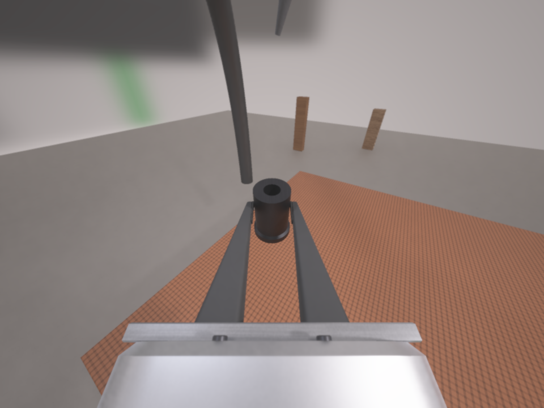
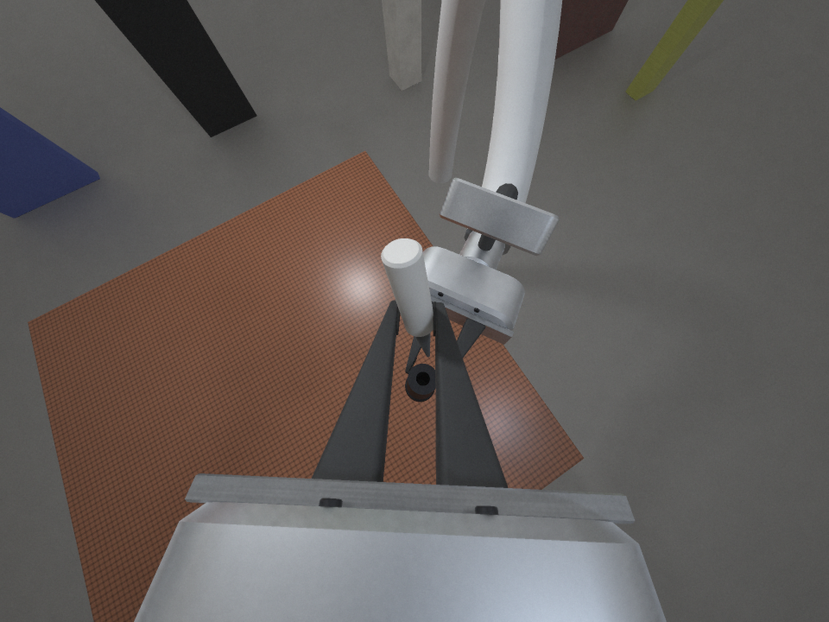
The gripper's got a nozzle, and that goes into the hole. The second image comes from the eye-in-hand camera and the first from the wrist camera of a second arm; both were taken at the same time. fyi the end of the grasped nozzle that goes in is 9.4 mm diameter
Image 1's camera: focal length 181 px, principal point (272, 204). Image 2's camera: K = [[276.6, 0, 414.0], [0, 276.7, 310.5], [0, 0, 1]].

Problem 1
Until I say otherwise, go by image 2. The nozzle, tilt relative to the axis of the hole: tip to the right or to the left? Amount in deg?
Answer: 11 degrees right
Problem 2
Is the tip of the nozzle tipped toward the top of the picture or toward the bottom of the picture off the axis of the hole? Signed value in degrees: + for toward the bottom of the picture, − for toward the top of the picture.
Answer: 11
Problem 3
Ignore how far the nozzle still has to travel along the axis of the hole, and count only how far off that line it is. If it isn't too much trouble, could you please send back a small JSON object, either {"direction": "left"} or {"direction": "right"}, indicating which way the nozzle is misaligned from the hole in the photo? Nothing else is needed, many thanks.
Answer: {"direction": "left"}
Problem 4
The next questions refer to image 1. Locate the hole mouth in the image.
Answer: (271, 189)
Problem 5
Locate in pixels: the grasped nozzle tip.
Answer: (277, 35)
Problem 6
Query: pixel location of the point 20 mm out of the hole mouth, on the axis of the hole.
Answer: (271, 161)
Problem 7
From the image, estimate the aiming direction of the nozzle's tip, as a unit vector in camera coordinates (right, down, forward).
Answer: [-0.26, 0.61, 0.74]
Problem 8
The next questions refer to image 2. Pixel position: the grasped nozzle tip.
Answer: (428, 355)
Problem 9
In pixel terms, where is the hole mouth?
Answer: (423, 378)
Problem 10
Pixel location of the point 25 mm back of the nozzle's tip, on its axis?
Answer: (422, 332)
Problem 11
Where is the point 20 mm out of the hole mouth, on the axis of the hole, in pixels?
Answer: (425, 373)
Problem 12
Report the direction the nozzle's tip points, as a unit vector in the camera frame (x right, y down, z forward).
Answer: [0.15, 0.57, 0.81]
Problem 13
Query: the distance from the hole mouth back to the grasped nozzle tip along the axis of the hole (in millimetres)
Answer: 69
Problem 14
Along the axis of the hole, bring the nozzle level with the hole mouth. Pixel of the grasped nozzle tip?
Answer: (420, 378)
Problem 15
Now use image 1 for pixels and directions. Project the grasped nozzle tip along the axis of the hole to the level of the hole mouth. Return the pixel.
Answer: (275, 188)
